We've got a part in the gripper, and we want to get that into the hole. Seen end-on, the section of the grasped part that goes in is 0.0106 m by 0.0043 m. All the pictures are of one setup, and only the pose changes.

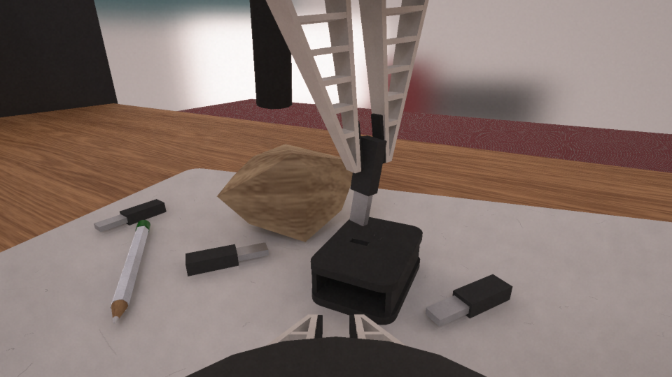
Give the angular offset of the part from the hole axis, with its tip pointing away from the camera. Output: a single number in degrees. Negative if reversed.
-2.1

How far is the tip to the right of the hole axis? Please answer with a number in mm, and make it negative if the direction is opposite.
-1.0

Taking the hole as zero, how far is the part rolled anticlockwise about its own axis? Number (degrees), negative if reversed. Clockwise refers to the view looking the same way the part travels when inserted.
-14.7

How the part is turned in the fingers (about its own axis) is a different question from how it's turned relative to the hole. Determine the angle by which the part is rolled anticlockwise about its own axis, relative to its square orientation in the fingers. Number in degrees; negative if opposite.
17.6
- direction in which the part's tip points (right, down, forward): [-0.13, 0.93, 0.34]

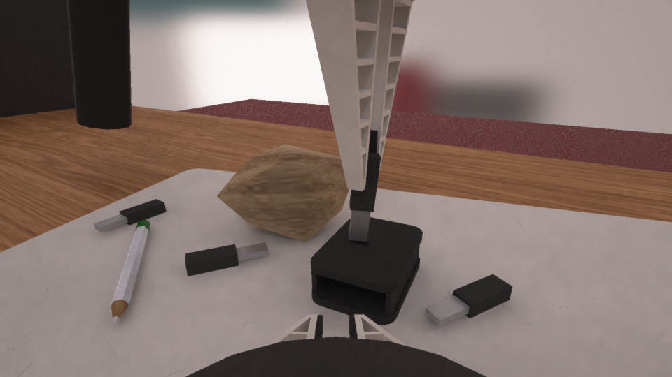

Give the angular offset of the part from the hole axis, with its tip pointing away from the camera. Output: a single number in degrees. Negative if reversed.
-1.6

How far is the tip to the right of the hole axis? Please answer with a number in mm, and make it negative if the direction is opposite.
-1.3

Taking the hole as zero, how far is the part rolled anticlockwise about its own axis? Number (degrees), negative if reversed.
26.8

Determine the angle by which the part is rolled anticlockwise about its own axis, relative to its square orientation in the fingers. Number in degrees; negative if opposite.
26.6
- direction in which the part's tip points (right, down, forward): [-0.08, 0.93, 0.35]
